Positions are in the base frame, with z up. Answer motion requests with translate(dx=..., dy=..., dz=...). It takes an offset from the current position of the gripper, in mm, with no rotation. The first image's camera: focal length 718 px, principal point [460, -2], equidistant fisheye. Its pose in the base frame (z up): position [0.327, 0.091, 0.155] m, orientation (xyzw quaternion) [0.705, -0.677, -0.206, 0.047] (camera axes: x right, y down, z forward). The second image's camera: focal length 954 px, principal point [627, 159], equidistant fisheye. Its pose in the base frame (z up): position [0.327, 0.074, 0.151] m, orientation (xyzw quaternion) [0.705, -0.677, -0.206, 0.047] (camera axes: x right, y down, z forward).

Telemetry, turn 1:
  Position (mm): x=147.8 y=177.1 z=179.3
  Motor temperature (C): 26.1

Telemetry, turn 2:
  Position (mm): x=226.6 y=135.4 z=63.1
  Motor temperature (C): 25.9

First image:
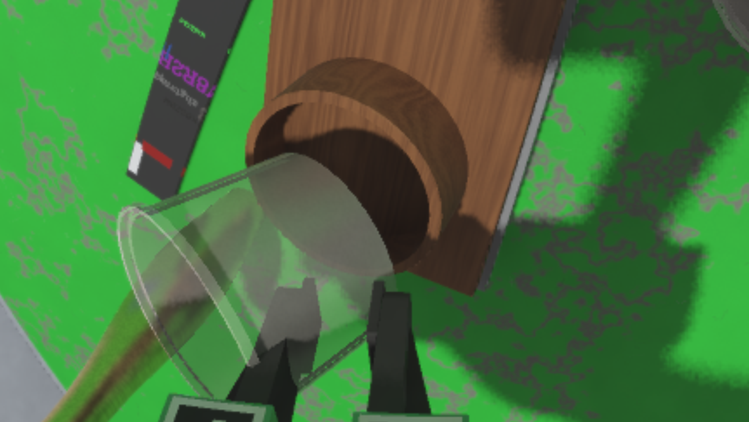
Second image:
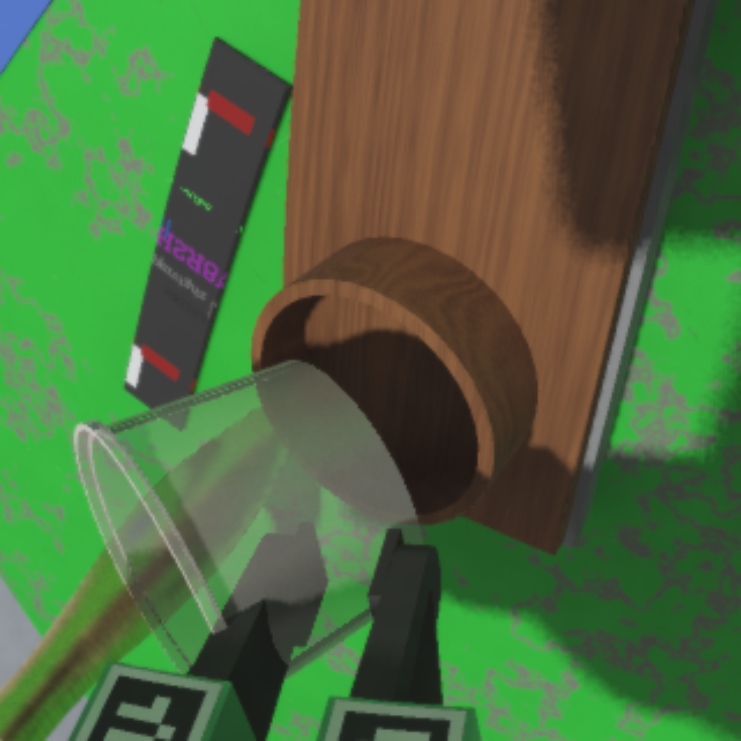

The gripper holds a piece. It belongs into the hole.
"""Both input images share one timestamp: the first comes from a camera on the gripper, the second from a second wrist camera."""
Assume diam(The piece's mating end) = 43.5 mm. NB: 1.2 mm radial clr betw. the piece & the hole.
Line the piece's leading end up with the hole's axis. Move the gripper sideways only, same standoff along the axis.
translate(dx=3.5, dy=4.5, dz=-0.5)
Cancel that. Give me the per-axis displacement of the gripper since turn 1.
x=78.8 y=-41.7 z=-116.2
